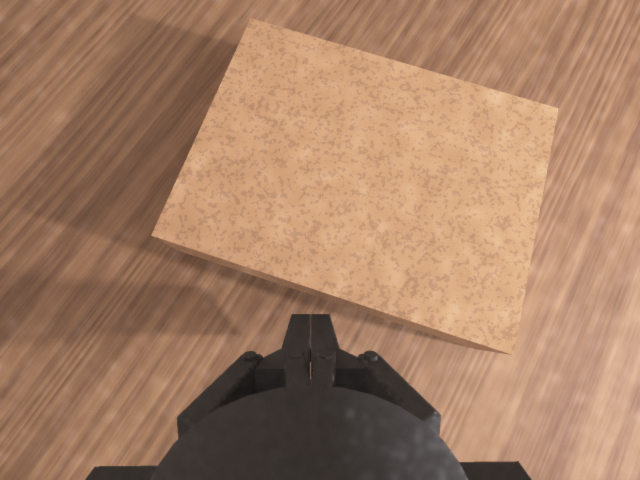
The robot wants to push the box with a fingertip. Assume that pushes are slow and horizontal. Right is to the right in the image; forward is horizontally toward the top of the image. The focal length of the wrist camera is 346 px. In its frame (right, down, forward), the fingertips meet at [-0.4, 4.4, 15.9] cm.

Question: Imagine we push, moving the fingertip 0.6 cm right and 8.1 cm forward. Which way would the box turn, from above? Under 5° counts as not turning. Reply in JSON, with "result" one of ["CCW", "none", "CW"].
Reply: {"result": "CW"}
